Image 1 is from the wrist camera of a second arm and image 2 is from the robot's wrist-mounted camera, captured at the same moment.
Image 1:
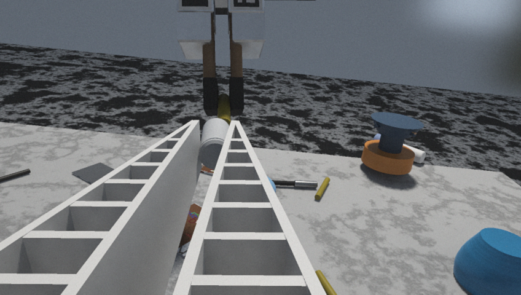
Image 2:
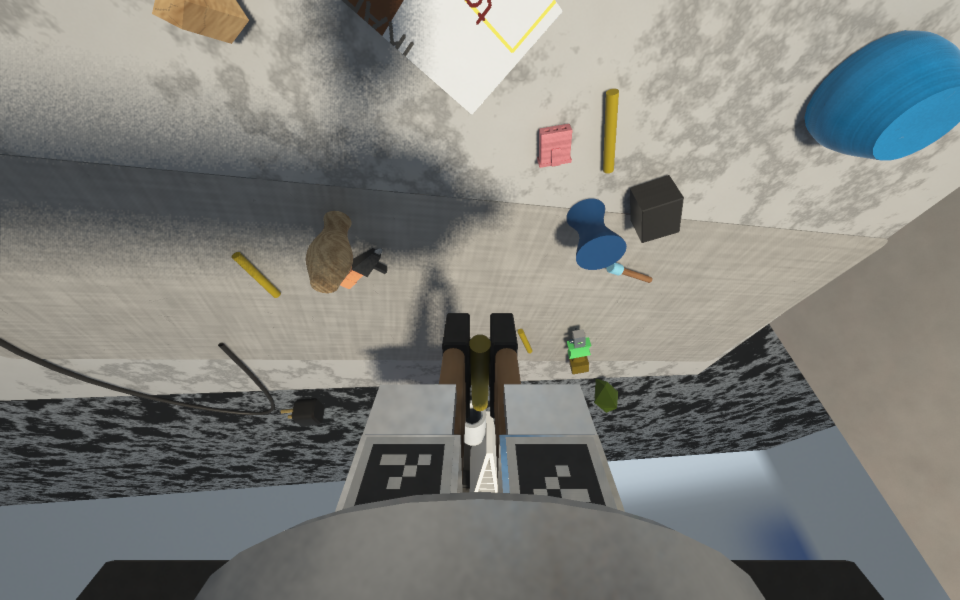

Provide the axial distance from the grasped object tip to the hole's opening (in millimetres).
9.1 mm
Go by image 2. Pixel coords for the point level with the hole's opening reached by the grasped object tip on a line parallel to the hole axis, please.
(479, 412)
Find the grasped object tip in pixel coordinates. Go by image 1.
(224, 125)
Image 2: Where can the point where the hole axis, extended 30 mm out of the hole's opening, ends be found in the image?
(470, 381)
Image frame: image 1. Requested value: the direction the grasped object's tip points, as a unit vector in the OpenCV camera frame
[0.09, 0.38, -0.92]
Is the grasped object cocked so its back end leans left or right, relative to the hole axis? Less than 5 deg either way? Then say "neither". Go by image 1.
neither
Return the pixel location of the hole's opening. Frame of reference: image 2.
(472, 413)
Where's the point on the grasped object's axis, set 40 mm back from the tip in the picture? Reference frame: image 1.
(223, 100)
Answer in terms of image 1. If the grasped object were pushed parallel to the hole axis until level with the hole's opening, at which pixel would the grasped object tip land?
(224, 132)
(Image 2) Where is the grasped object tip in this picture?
(479, 403)
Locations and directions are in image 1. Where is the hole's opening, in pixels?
(216, 131)
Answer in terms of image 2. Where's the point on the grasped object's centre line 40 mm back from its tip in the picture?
(480, 349)
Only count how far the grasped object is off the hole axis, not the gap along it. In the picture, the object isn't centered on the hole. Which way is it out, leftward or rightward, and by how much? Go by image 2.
Rightward, 3.0 mm
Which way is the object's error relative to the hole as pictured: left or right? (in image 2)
Right
